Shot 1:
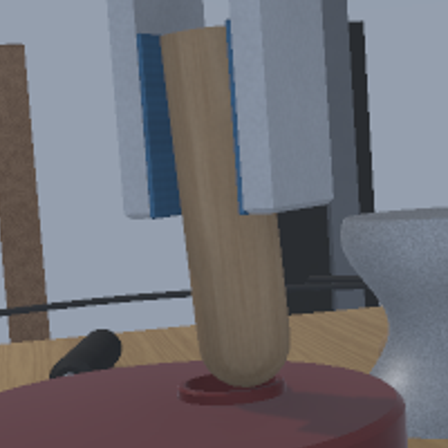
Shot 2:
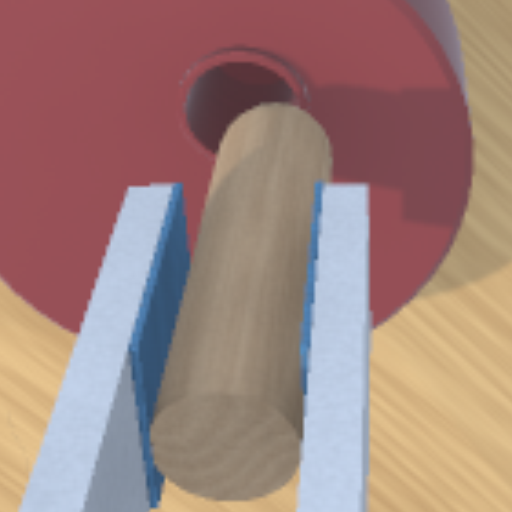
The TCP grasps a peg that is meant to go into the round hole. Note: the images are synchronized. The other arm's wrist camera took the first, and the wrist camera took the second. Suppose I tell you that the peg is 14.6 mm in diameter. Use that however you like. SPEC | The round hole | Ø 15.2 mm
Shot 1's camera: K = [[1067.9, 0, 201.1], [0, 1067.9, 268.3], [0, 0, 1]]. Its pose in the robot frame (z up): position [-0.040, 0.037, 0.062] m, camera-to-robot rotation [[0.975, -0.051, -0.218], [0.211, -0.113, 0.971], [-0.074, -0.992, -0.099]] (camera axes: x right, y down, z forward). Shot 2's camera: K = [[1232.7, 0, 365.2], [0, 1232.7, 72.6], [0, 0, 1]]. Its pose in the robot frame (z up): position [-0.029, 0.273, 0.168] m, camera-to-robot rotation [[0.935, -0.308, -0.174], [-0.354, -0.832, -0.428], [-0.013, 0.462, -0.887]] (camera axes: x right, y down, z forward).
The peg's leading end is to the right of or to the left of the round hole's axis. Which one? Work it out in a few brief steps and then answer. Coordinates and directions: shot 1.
Tip at (249, 384), round hole at (230, 381)
Gap along the axis ≈ 0.2 mm
Pushed straight in, it lands at (249, 386)
Its miss has a component of 18.6 px right
Scale that way ≈ 6.23 px/mm
Offset = 18.6 / 6.23 = 3.0 mm
Answer: Right
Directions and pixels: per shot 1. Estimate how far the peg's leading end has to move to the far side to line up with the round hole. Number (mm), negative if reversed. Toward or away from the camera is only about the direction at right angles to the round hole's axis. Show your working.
Shot 1: tip at (249, 384), round hole at (230, 381)
Shot 2: tip at (280, 129), round hole at (242, 112)
Let g be the gap along the axis, d the offset away from shot 1's camera, and s the offset to the right in shot 1
s ≈ 3.0 mm
In shot 1 it looks -0.7 mm out along the axis: 0.98 g + 0.2 d = -0.7
In shot 2 it looks 1.2 mm out along the axis: 0.5 g - 0.62 d - 0.61 s = 1.2
Solving: g = 0.2 mm, d = -4.7 mm
Answer: 4.7
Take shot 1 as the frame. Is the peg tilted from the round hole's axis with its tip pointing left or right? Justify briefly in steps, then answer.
Tip at (249, 384)
50 mm back along its center line: (211, 66)
If it were straight, that would be at (226, 65)
The difference has a component of 15.5 px left
At about 6.54 px/mm, that's 15.5 / 6.54 = 2.4 mm
Its tail end leans asin(2.4 / 50) = 3° that way, so its tip points right
Answer: Right
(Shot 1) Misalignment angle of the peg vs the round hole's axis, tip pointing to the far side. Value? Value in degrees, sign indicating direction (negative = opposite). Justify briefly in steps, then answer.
If it were straight, the peg would be seen about 78° from end-on
It's seen about 76° from end-on
Its tail end leans 78 - 76 = 2° to the near side, so its tip points to the far side
Answer: 2
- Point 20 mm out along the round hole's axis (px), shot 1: (221, 259)
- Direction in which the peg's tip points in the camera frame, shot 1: [0.12, 0.98, 0.13]
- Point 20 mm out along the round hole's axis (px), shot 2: (225, 195)
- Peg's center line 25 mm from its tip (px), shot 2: (260, 247)
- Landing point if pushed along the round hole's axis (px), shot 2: (280, 128)
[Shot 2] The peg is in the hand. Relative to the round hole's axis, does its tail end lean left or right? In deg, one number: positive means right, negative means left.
-1
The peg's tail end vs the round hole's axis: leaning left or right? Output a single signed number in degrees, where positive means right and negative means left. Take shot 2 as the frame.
-1
